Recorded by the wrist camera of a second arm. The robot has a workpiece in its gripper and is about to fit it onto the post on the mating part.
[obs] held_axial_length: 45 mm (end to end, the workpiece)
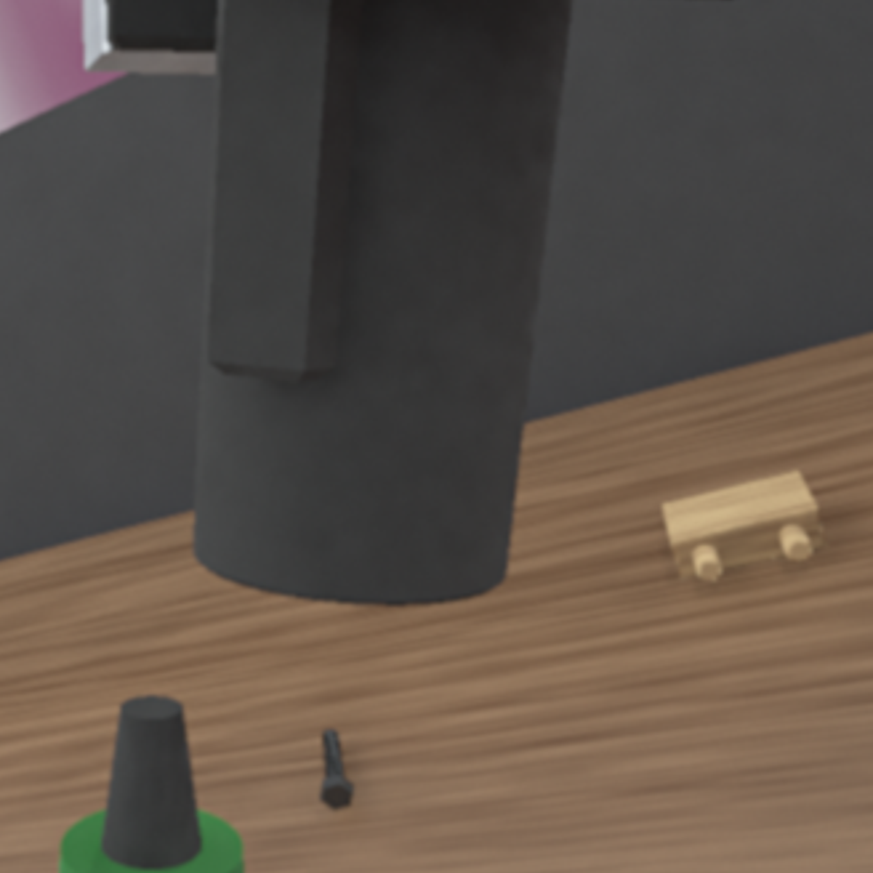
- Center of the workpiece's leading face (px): (346, 564)
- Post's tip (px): (151, 706)
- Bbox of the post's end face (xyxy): [120, 695, 183, 718]
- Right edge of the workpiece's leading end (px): (502, 573)
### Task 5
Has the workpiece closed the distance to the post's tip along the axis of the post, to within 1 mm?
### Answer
No
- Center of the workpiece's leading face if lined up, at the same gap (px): (151, 531)
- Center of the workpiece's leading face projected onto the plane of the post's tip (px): (337, 757)
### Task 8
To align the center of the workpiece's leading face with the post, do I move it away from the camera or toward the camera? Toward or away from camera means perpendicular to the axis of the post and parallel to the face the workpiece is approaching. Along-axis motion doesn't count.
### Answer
Away
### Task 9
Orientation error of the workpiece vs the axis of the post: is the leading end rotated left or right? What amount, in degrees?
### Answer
Left, 2°
